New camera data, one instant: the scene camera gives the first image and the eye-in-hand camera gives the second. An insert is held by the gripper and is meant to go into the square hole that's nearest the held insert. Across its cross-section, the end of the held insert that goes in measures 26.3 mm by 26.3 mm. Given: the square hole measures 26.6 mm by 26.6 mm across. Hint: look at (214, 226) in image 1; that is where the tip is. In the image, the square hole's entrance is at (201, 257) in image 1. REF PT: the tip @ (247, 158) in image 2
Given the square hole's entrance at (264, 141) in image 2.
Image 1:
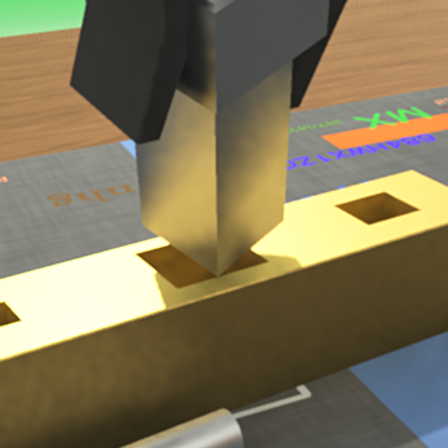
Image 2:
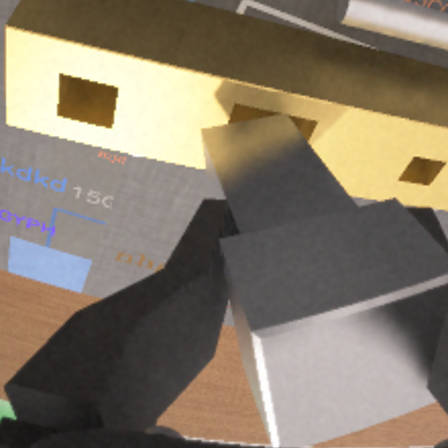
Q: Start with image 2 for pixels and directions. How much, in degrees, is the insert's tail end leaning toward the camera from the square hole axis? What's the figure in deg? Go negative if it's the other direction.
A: 21

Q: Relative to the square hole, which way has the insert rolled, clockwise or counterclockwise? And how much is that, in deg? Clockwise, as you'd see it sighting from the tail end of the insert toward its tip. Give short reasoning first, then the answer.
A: Across its tip, its midline runs from (209, 165) to (284, 151)
Matched to the square hole, that would run from (209, 153) to (283, 162)
So it's rolled about 19° counterclockwise
Answer: counterclockwise, 19 deg
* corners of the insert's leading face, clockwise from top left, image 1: (149, 228), (211, 180), (277, 224), (217, 274)
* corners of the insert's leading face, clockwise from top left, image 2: (203, 130), (281, 116), (286, 183), (214, 198)
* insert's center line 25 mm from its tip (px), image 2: (268, 199)
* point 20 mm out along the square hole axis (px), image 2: (265, 191)
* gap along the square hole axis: 7.3 mm
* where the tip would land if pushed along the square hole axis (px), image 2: (247, 141)
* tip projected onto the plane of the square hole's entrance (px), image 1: (216, 250)

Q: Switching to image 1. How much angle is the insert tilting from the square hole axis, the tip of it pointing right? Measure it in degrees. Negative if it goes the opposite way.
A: -3

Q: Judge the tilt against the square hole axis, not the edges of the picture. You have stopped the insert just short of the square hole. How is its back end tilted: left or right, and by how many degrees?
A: Right, 3°
